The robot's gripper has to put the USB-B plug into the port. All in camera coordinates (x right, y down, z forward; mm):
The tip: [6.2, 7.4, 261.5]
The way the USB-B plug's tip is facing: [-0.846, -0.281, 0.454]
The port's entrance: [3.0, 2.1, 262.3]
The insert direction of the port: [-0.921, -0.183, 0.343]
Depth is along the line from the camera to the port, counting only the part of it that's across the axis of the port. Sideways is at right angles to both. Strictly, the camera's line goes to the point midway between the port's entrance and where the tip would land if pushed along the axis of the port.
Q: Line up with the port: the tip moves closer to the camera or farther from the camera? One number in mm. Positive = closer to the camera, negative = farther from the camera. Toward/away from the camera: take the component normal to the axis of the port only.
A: 0.7
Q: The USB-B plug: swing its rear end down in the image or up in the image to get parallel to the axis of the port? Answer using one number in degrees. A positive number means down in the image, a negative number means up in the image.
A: -6.5
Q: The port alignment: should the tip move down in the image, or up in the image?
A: up
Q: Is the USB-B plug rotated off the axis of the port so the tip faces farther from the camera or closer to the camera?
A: farther
